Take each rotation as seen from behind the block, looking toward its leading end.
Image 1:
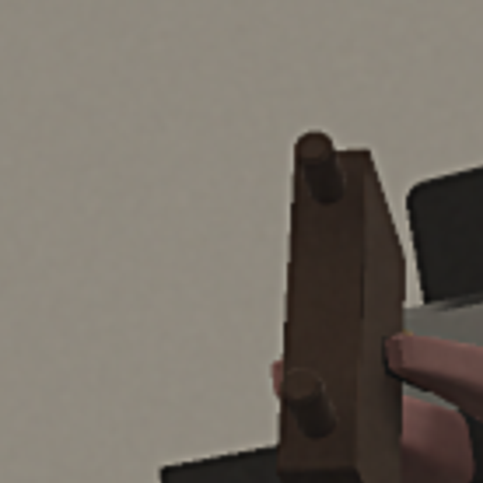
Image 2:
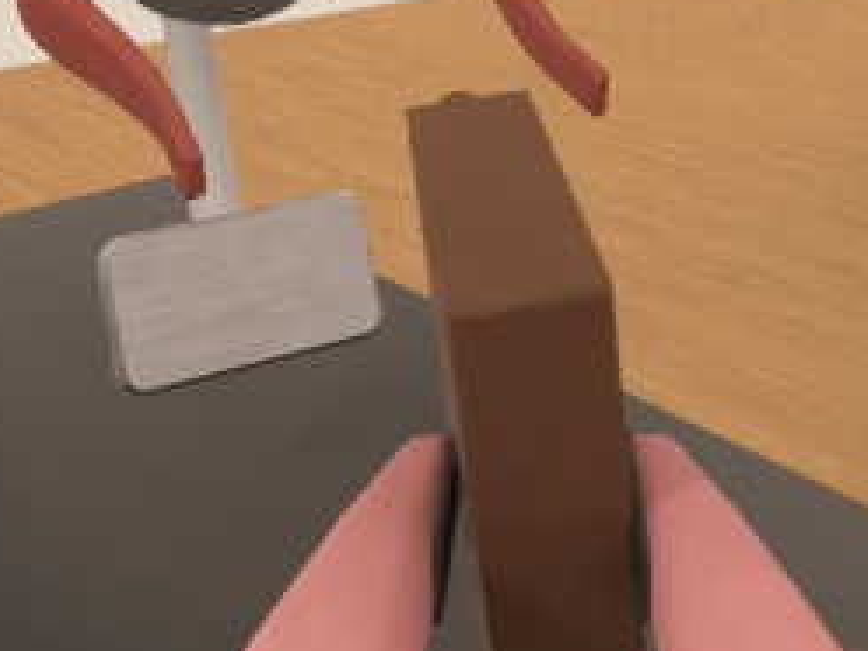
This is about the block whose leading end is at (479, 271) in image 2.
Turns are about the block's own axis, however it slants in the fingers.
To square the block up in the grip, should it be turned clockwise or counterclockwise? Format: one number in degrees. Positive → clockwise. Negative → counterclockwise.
+5
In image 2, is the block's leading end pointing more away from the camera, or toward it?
away
